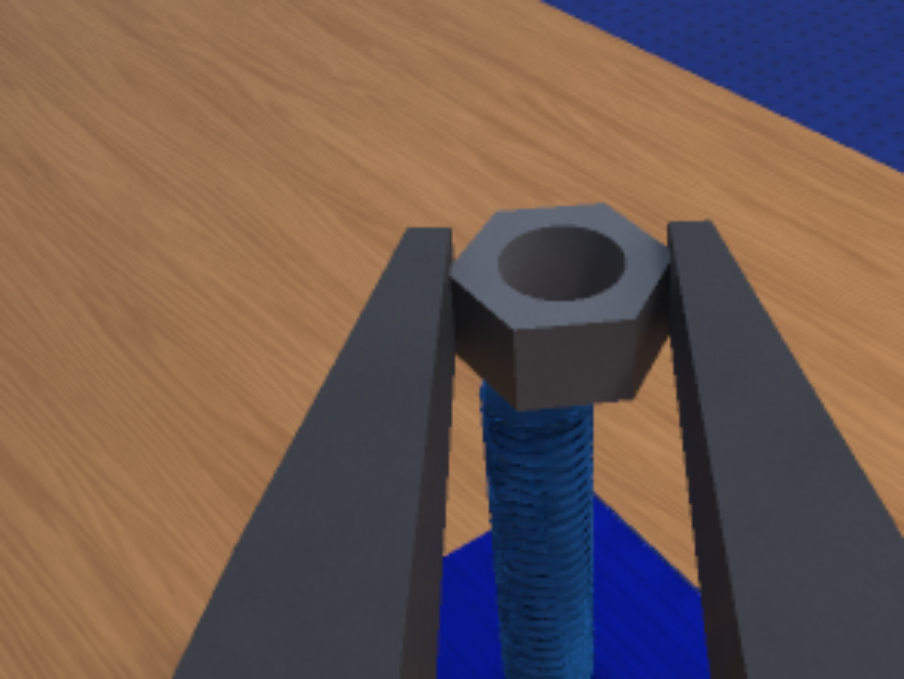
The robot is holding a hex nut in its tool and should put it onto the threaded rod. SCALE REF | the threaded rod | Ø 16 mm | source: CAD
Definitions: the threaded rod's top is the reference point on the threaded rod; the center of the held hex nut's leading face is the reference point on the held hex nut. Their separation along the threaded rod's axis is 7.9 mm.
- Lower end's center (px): (563, 343)
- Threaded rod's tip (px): (536, 386)
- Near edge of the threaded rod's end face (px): (536, 422)
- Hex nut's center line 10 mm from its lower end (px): (562, 284)
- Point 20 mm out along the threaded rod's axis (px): (530, 270)
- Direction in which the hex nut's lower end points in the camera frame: [-0.02, 0.79, 0.62]
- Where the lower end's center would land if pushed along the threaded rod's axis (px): (564, 387)
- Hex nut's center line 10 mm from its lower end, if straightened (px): (562, 284)
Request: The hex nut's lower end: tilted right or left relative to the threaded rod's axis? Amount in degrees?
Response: 0°
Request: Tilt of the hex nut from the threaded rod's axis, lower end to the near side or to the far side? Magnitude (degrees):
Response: 0°
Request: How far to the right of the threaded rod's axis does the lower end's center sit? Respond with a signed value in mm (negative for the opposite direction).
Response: 4
